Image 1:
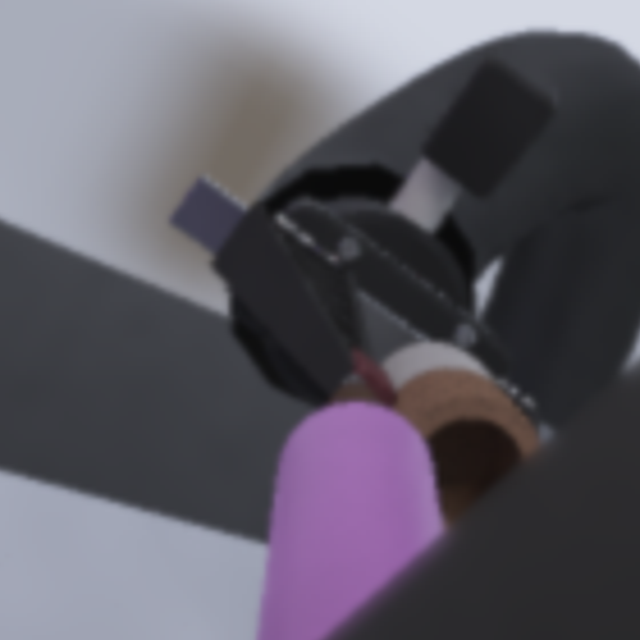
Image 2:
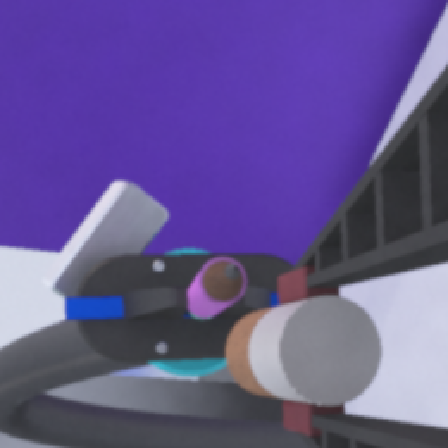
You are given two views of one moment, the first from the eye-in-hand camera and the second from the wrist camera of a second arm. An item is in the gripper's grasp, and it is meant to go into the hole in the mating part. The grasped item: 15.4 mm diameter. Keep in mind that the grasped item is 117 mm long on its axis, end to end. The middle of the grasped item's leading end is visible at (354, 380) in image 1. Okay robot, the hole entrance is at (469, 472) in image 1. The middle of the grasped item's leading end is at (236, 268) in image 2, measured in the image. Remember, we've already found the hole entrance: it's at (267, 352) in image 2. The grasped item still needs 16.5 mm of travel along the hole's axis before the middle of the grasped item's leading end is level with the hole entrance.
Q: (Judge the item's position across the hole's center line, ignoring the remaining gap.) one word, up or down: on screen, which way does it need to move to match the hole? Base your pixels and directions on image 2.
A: down
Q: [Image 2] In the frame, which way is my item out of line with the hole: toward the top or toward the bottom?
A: top
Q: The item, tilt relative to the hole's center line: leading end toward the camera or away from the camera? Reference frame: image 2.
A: Toward
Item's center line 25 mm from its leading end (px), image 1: (355, 448)
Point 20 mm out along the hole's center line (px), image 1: (493, 514)
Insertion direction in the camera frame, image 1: [-0.10, -0.27, 0.96]
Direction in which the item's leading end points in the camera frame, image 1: [-0.04, -0.36, 0.93]
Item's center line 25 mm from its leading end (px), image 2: (226, 278)
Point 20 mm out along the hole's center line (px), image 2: (247, 353)
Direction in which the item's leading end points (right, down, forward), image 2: [0.21, -0.03, -0.98]
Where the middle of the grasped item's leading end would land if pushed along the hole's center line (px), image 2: (252, 260)
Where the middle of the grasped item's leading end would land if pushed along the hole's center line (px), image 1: (345, 356)
